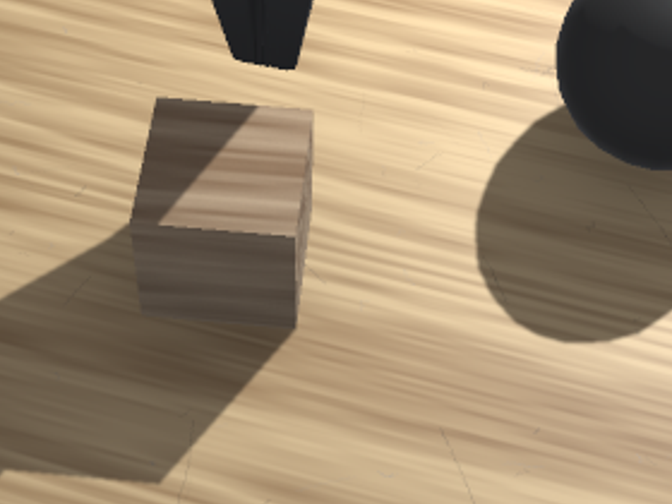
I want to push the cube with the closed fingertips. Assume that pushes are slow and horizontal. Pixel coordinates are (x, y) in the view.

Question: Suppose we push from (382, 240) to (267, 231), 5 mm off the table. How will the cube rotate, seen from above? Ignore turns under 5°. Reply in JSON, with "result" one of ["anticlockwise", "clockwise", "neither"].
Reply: {"result": "anticlockwise"}
